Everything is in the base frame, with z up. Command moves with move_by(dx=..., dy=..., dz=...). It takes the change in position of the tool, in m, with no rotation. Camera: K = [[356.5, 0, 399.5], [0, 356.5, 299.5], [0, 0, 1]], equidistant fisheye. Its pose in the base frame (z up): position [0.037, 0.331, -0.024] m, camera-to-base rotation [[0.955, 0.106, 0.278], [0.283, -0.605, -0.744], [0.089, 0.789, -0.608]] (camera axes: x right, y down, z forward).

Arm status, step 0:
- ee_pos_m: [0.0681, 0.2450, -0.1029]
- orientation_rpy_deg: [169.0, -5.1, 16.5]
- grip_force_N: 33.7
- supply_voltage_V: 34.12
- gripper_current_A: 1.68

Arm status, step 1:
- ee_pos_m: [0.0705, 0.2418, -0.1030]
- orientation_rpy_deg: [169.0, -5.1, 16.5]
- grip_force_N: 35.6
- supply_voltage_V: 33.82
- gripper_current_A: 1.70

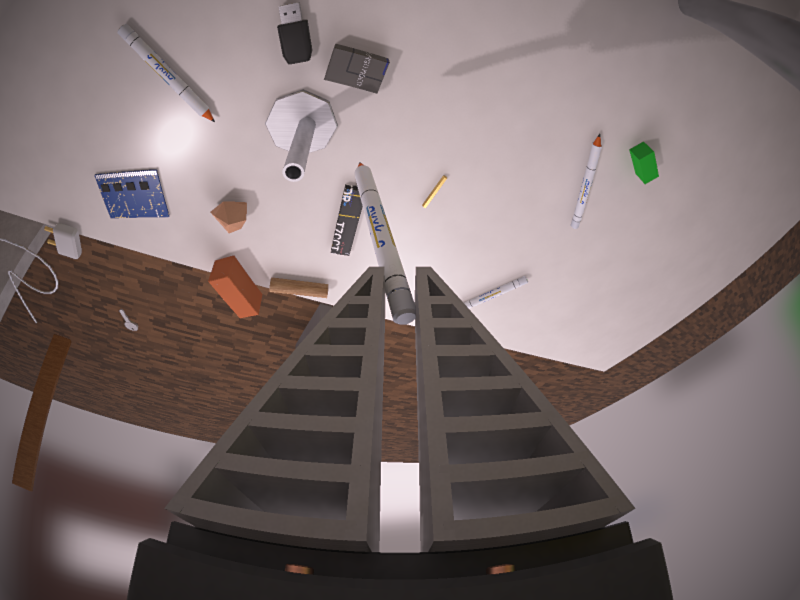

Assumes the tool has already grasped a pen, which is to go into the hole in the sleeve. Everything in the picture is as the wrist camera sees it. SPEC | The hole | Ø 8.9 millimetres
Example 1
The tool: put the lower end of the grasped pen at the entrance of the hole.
move_by(dx=-0.0335, dy=-0.0122, dz=-0.0002)

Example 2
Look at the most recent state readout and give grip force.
35.6 N

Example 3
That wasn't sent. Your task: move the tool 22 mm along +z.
move_by(dx=0.0000, dy=0.0000, dz=0.0220)
